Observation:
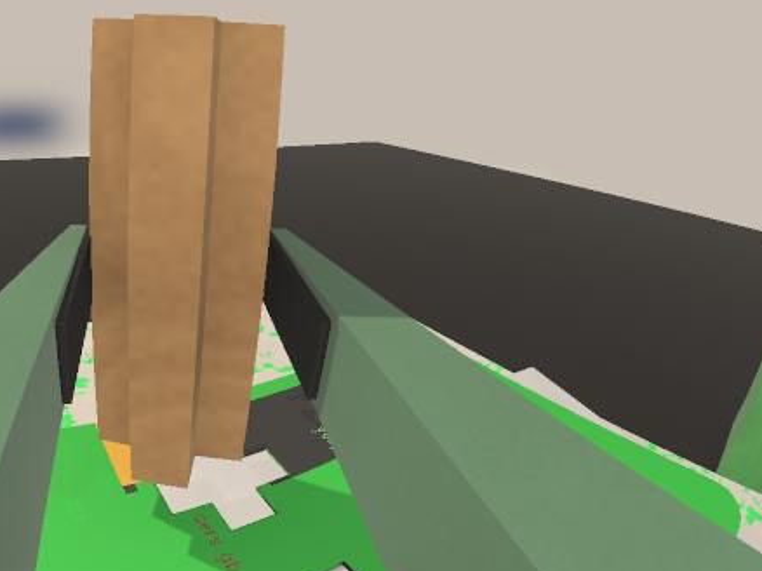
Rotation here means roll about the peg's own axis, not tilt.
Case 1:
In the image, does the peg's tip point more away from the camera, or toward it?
Away
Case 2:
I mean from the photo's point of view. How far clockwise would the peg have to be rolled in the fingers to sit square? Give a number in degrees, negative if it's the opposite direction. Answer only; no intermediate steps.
-14
